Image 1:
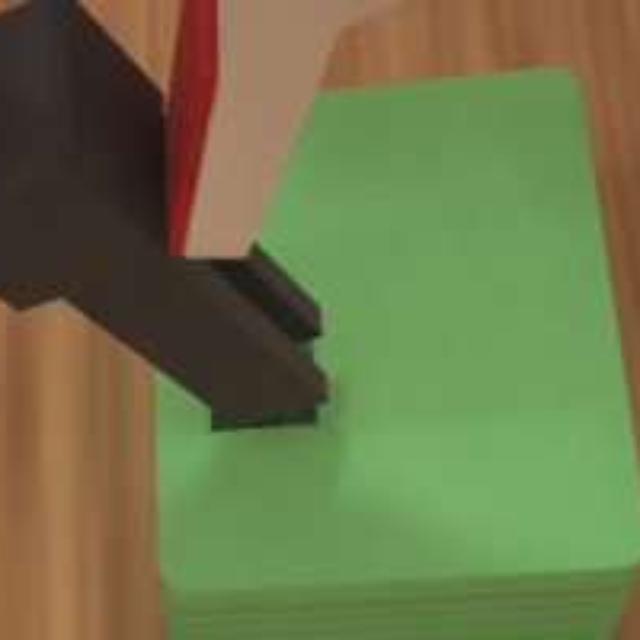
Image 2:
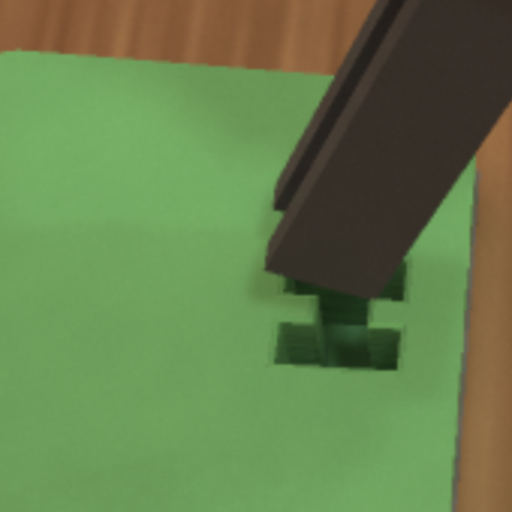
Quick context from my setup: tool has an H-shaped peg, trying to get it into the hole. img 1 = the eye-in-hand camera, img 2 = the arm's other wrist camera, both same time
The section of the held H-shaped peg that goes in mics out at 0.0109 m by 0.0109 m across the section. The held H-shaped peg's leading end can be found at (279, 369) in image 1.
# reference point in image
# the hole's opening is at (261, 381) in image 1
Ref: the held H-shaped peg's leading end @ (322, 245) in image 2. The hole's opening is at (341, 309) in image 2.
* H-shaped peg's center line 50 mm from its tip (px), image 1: (58, 177)
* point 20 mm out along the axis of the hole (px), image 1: (260, 264)
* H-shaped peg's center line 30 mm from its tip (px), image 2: (447, 42)
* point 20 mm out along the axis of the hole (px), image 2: (329, 223)
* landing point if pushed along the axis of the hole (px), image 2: (326, 274)
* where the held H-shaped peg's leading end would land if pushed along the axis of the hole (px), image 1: (279, 407)
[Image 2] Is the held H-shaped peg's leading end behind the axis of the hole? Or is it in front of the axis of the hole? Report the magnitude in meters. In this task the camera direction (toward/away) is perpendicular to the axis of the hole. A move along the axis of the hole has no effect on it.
behind, 0.0040 m
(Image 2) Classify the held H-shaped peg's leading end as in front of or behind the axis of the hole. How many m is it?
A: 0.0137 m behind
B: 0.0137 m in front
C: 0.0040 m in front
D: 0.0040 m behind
D
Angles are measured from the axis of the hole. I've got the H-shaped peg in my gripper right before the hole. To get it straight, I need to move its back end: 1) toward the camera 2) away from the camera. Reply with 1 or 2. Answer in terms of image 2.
1
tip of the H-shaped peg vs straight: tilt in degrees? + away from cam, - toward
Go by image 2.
-9°
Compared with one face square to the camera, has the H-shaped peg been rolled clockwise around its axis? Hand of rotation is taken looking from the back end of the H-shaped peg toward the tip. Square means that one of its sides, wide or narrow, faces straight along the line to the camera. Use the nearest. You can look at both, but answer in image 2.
no
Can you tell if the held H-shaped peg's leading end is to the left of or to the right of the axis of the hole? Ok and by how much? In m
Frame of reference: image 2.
left, 0.0009 m
